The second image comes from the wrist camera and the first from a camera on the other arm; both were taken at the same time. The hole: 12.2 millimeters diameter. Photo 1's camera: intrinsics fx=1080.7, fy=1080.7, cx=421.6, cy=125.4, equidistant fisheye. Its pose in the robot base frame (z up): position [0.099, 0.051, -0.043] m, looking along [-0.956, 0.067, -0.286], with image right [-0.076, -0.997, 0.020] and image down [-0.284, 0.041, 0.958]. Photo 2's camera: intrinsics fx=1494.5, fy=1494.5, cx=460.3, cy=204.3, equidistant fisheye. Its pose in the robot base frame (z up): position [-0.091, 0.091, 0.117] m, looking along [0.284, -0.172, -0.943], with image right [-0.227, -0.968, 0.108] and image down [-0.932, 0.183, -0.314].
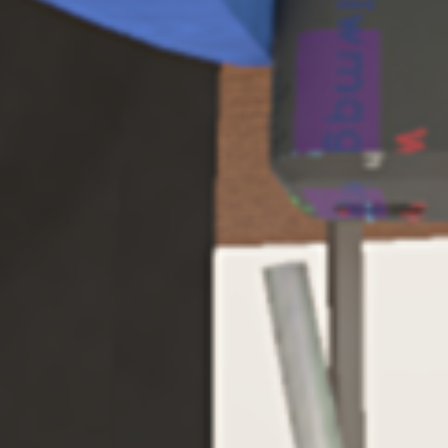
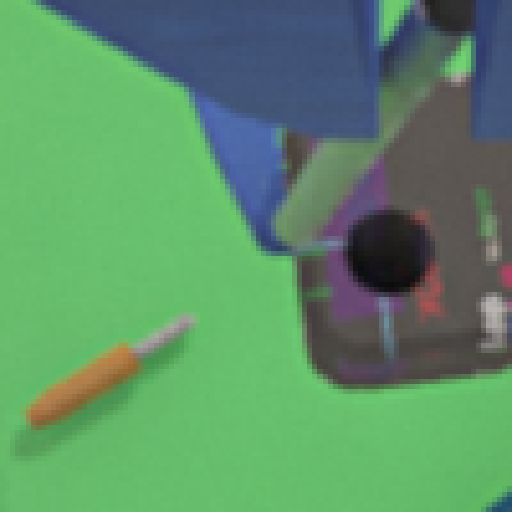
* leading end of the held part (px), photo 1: [284, 265]
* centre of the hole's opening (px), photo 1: [379, 210]
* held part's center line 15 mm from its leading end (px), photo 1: [305, 380]
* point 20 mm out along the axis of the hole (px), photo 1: [378, 362]
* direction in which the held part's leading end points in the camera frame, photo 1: [-0.19, -0.95, 0.23]
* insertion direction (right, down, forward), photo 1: [0.00, -0.97, 0.23]
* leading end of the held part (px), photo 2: [296, 225]
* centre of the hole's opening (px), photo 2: [389, 252]
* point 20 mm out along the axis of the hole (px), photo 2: [397, 215]
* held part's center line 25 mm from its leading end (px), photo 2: [337, 166]
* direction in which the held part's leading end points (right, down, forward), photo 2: [-0.28, 0.28, 0.92]
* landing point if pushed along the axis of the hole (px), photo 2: [297, 239]
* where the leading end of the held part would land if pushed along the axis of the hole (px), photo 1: [285, 205]
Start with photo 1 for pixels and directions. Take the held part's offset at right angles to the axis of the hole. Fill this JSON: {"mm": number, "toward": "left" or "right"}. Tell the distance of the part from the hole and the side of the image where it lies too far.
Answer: {"mm": 12.2, "toward": "left"}
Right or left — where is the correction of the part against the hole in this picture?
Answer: Right
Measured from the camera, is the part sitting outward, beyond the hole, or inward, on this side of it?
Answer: Inward
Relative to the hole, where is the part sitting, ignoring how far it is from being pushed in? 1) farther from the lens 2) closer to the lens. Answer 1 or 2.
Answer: 2
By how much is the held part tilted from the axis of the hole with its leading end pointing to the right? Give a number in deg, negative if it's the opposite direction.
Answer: -11
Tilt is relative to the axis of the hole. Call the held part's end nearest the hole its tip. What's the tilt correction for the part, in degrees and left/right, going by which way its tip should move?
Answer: 11° right
